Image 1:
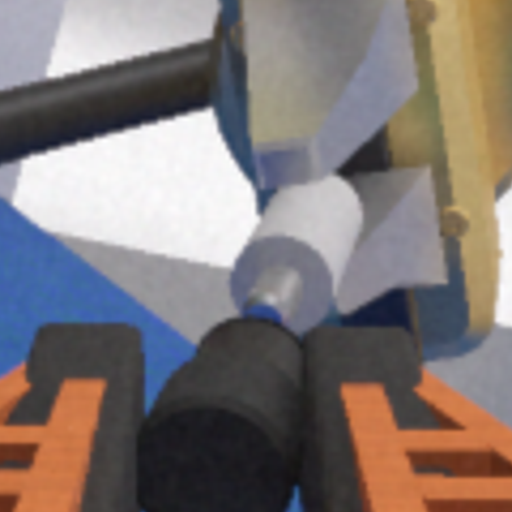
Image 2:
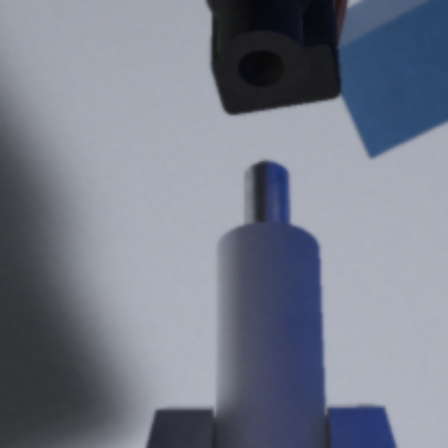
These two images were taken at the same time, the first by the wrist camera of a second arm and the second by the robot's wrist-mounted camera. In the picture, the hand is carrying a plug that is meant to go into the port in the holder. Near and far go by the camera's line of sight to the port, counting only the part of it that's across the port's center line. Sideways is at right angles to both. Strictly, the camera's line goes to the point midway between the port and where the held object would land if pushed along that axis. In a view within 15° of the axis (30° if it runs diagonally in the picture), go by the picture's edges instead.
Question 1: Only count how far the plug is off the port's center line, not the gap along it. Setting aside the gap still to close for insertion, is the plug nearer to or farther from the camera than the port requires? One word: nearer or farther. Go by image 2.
nearer

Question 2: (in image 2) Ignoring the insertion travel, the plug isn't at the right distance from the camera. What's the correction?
Move it farther from the camera.

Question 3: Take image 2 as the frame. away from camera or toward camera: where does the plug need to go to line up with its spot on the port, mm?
away from camera, 1.1 mm

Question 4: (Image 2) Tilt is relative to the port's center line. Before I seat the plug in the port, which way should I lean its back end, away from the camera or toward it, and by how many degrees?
Toward the camera, by 2 degrees.

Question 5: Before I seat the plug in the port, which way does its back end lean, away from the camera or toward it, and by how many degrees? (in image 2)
Away from the camera, by 2 degrees.
